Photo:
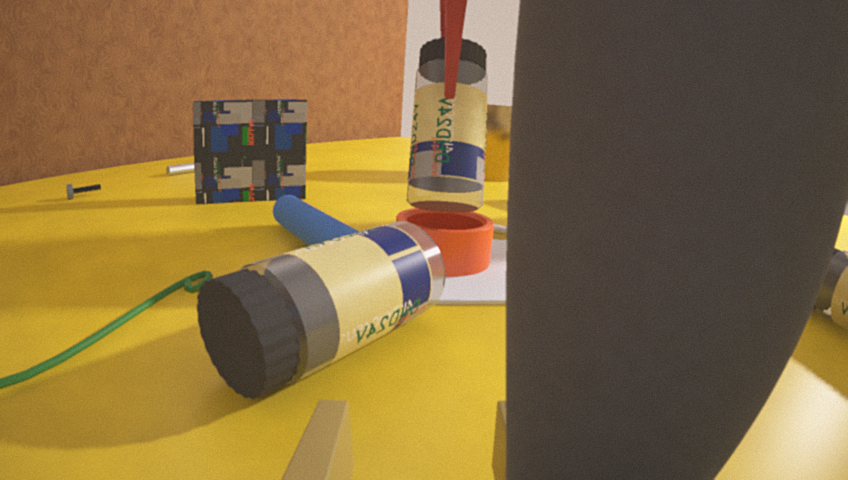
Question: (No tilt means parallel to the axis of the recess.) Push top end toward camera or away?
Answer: toward

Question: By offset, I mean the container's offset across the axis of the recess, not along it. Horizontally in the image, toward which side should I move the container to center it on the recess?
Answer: The right.

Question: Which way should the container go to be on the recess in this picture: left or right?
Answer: right

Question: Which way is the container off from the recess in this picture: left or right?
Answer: left

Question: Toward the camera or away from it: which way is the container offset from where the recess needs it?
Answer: Toward

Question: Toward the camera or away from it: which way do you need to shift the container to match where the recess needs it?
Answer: Away

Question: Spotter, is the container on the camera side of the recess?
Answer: Yes
